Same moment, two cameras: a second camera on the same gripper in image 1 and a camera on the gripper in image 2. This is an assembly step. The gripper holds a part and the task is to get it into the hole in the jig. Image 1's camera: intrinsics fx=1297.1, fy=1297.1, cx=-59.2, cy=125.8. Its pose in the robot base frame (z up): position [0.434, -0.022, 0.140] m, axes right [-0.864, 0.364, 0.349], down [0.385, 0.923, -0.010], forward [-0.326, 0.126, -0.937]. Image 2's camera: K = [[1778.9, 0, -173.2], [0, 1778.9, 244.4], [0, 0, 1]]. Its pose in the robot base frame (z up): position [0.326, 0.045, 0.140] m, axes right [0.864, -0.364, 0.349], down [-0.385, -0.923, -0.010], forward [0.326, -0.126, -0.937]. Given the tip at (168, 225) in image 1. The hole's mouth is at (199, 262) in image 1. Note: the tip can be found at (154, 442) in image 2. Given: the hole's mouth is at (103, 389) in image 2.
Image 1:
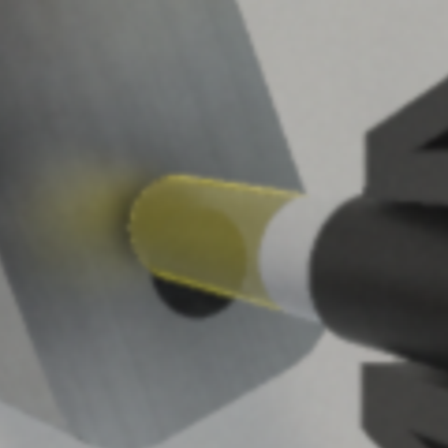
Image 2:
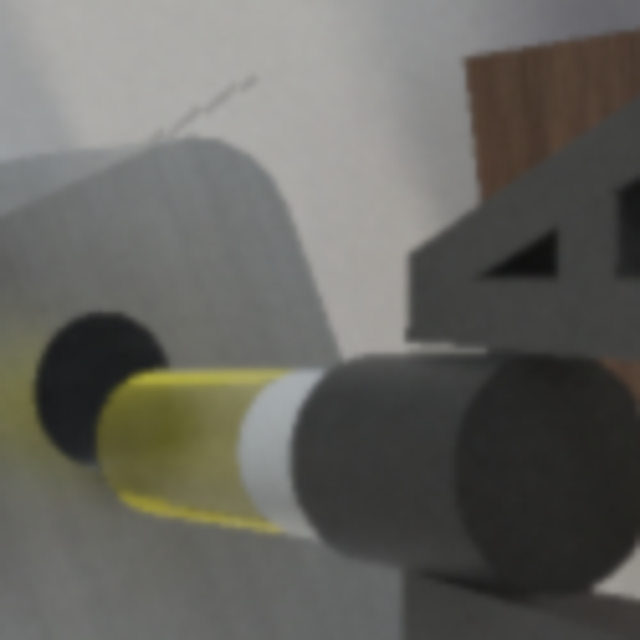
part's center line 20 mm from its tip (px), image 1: (311, 256)
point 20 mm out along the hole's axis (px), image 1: (332, 284)
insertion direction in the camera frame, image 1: [-0.35, 0.01, 0.94]
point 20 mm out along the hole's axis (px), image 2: (276, 412)
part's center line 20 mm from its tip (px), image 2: (315, 453)
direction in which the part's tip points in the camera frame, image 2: [-0.29, 0.07, 0.95]
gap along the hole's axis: 0.5 mm
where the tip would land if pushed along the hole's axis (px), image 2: (150, 441)
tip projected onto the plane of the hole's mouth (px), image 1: (165, 224)
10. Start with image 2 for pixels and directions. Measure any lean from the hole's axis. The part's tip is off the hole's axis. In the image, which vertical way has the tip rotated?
Down
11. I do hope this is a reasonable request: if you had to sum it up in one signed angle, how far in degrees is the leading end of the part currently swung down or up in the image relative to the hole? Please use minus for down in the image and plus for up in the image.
-2.9°
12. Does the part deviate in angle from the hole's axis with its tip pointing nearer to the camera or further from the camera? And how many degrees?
further, 4.1°
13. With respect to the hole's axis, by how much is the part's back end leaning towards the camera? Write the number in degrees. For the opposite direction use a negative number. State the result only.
4.1
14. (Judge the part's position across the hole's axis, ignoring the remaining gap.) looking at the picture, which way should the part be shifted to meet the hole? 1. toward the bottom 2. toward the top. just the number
2
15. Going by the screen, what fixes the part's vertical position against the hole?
Bring it higher
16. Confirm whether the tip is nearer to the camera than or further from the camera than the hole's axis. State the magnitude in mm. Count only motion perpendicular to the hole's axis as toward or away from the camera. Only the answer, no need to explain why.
further, 4.1 mm
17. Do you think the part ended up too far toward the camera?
No
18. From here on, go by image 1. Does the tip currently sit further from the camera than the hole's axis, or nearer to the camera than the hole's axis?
nearer
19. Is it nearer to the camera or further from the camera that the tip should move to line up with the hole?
further
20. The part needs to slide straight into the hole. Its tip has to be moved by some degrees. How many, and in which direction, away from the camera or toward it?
4.0 degrees, away from the camera.
